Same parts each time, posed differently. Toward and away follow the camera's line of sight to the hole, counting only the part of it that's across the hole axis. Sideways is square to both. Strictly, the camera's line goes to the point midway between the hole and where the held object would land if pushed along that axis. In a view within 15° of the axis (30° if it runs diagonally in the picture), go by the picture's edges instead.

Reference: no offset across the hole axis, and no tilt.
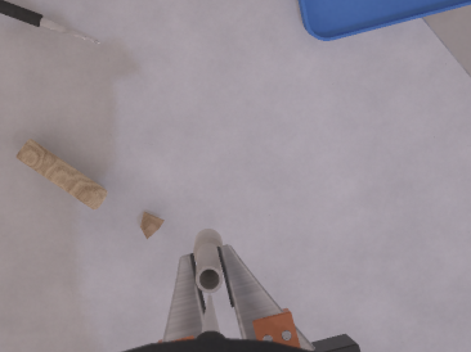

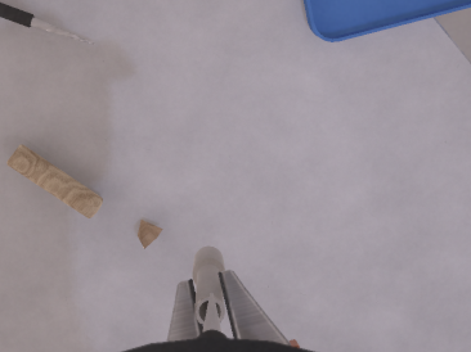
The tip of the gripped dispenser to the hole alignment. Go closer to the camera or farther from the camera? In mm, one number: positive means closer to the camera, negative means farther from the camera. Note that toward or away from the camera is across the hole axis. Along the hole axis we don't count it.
-7.7

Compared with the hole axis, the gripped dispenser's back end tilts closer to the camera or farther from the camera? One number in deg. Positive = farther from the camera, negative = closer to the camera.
0

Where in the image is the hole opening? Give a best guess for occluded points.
x=209, y=311

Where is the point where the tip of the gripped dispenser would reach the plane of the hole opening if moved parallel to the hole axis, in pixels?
x=211, y=290

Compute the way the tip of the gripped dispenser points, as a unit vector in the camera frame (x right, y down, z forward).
[0.03, 0.08, 1.00]

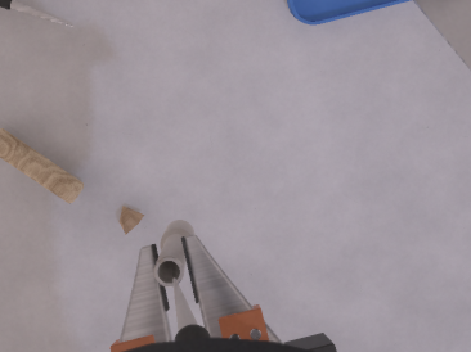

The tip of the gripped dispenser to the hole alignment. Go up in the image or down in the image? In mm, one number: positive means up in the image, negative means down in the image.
+2.1

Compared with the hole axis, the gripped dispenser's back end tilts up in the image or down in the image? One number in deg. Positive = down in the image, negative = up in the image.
+5

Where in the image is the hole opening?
x=168, y=272

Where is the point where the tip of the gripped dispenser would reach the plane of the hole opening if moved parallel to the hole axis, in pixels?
x=174, y=278

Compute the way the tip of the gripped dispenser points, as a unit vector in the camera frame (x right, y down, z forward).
[-0.14, 0.00, 0.99]

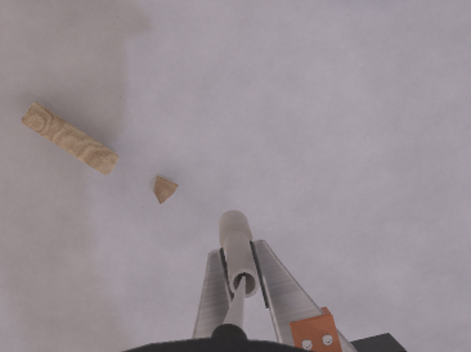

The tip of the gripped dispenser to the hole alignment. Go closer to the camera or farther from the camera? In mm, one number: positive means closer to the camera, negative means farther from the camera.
-3.3

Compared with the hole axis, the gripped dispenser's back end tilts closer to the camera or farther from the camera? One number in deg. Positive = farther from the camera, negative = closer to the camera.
-3

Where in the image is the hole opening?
x=244, y=283

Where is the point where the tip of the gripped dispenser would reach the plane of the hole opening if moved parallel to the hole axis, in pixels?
x=243, y=274

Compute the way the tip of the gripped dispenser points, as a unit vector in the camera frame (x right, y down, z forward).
[0.17, -0.01, 0.99]

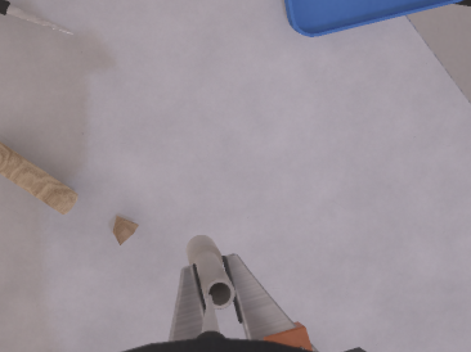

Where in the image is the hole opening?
x=219, y=293

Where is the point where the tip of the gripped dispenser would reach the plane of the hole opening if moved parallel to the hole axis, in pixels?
x=209, y=295

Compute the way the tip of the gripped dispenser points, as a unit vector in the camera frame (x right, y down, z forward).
[0.02, 0.09, 1.00]

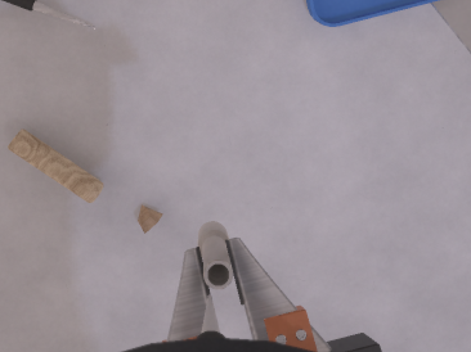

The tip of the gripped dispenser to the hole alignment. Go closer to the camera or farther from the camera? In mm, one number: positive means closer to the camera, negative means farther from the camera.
+5.6

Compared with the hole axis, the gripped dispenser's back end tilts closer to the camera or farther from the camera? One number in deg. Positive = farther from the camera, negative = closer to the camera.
0

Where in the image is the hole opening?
x=218, y=274

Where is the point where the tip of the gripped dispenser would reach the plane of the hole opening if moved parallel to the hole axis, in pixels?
x=209, y=291

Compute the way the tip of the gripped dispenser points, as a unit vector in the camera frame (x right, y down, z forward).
[0.02, 0.09, 1.00]

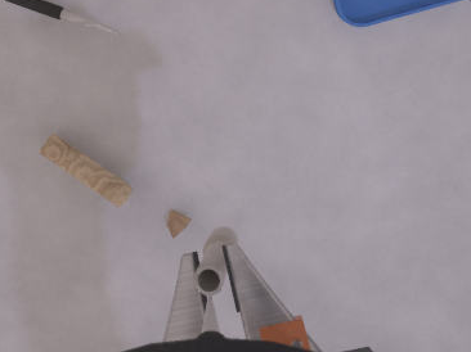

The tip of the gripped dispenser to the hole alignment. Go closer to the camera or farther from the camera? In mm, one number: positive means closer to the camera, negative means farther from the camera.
+4.4

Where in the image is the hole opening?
x=208, y=280

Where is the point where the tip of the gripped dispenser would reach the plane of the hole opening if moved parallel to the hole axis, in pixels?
x=210, y=294

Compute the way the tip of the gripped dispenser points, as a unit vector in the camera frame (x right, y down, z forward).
[0.02, 0.09, 1.00]

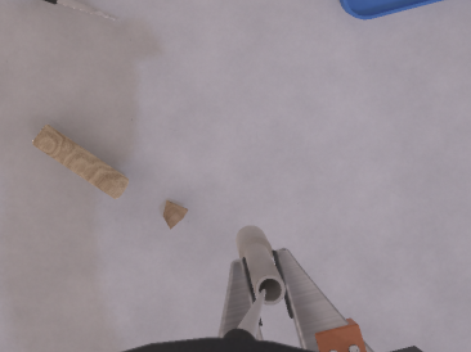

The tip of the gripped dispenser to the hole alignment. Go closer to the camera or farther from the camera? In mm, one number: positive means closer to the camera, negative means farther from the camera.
-1.3

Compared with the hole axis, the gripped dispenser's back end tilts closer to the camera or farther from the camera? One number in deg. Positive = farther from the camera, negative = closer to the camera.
-5

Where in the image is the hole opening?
x=270, y=290

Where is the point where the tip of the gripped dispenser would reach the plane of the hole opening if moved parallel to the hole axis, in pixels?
x=263, y=288

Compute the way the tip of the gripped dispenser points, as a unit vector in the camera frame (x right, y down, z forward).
[0.26, 0.05, 0.96]
